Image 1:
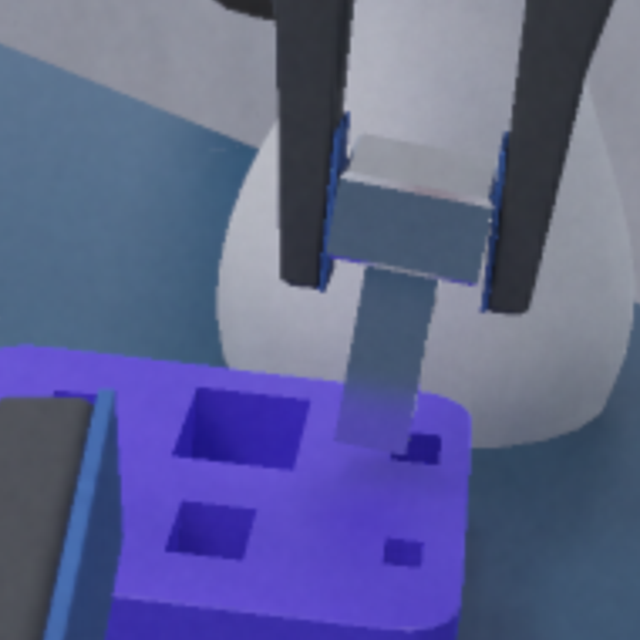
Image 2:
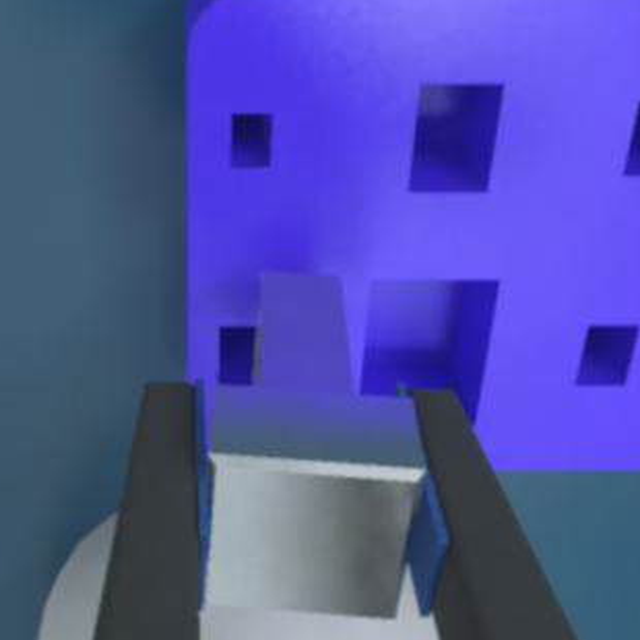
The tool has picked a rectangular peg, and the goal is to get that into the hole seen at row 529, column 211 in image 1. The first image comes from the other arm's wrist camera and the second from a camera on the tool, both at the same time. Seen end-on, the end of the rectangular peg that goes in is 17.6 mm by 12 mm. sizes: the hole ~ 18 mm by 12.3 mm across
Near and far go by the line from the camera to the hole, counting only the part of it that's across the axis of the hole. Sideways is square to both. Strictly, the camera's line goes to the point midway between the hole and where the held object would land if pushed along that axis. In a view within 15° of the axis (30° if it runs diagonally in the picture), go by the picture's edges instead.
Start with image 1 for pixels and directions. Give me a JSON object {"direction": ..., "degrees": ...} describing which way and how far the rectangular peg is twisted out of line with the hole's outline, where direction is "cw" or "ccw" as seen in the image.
{"direction": "cw", "degrees": 2}
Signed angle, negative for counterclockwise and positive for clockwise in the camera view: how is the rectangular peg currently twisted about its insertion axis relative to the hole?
2°
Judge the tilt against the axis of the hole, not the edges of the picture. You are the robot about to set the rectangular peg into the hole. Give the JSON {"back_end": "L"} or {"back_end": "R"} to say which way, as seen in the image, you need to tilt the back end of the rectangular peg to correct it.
{"back_end": "L"}
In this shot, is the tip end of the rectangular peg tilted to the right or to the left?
It's tilted to the left.
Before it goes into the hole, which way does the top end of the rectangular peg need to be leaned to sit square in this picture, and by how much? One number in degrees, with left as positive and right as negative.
4°
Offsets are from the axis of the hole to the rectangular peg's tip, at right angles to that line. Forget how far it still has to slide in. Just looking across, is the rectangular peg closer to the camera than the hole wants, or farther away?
farther away
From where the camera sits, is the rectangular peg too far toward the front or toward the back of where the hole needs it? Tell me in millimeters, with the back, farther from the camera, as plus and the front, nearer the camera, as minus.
+25.4 mm
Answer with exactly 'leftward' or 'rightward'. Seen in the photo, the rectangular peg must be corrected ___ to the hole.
leftward
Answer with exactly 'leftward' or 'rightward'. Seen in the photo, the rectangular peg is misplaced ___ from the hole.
rightward
